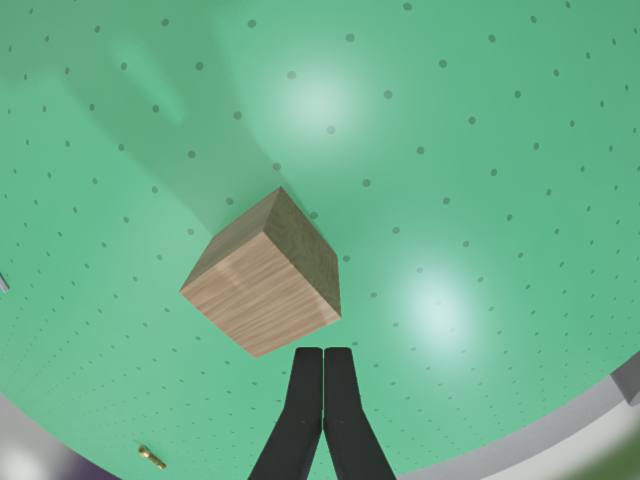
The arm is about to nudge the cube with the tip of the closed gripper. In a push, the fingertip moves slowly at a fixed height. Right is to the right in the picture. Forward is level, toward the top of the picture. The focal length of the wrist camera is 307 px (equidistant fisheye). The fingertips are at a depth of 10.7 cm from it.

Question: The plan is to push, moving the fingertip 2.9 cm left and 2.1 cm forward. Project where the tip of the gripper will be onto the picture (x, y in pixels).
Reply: (238, 322)

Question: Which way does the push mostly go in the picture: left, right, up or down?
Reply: left

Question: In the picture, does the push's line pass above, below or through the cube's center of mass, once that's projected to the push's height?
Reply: Below it

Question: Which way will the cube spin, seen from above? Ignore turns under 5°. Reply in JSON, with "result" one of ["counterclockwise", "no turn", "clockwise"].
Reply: {"result": "clockwise"}
